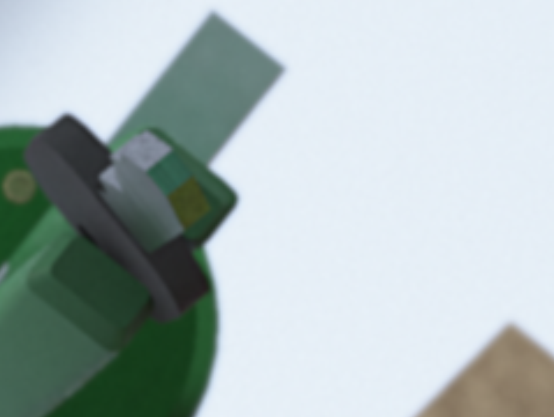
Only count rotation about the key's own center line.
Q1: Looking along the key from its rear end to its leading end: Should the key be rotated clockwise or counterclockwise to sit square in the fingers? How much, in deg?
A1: Clockwise, 12.5°
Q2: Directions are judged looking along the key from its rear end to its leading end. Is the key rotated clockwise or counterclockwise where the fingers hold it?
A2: Counterclockwise
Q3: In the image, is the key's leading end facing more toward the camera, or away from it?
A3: Toward
